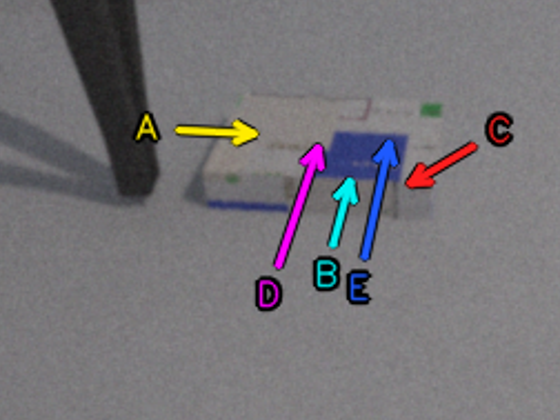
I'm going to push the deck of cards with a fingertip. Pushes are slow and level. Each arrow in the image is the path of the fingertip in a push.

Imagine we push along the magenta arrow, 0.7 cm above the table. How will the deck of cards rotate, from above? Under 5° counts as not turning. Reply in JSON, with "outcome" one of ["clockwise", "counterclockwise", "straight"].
{"outcome": "clockwise"}
